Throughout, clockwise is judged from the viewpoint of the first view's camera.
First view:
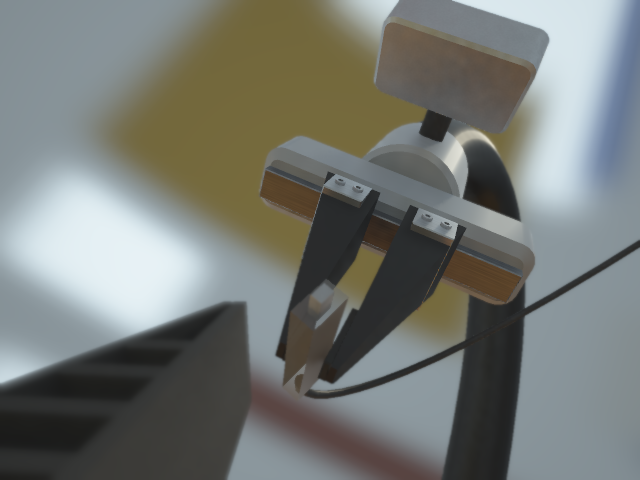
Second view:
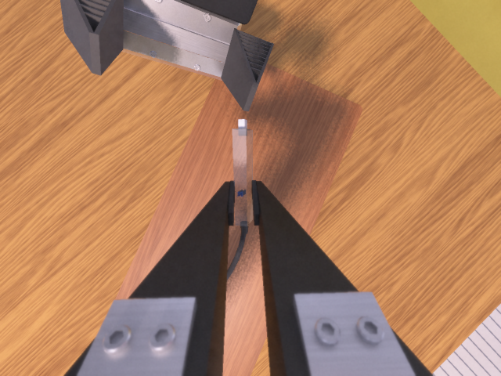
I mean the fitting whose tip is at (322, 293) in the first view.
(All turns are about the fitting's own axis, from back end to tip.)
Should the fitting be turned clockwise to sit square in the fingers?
no
